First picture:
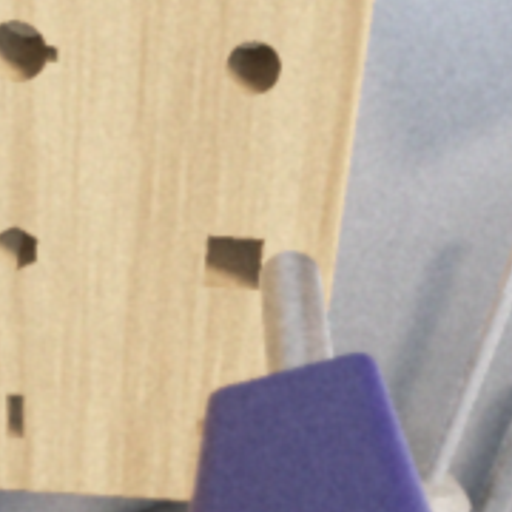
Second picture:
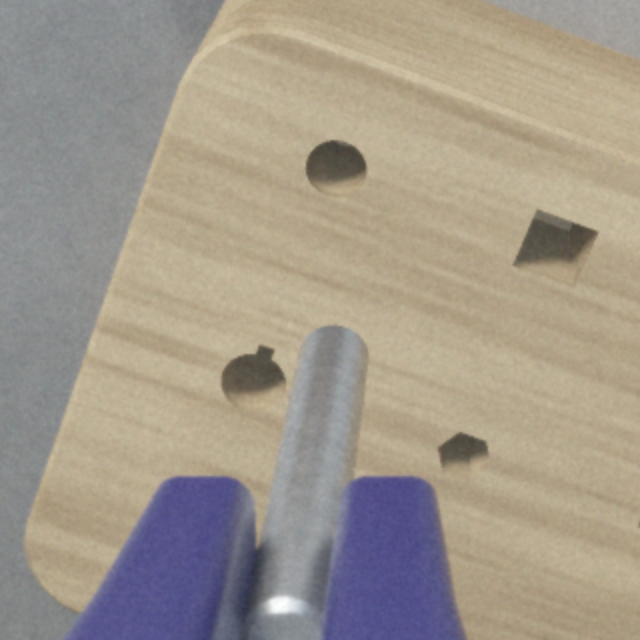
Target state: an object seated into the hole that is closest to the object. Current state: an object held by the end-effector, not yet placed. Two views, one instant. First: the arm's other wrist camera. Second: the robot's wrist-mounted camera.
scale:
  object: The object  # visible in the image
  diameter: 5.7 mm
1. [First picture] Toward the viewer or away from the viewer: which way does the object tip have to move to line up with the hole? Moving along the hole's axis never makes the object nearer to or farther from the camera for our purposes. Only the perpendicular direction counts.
Toward

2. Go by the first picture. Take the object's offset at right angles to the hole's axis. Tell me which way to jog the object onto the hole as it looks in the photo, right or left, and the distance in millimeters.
Left, 1.4 millimeters

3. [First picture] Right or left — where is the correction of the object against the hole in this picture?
Left
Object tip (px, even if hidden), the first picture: [289, 275]
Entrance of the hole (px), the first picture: [253, 68]
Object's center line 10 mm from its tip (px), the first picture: [296, 331]
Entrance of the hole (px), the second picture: [336, 169]
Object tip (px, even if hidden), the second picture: [334, 354]
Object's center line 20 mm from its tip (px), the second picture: [312, 486]
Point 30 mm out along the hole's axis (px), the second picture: [303, 293]
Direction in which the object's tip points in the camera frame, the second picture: [0.00, -0.34, 0.94]
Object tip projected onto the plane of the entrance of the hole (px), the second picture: [373, 162]
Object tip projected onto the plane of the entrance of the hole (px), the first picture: [268, 98]
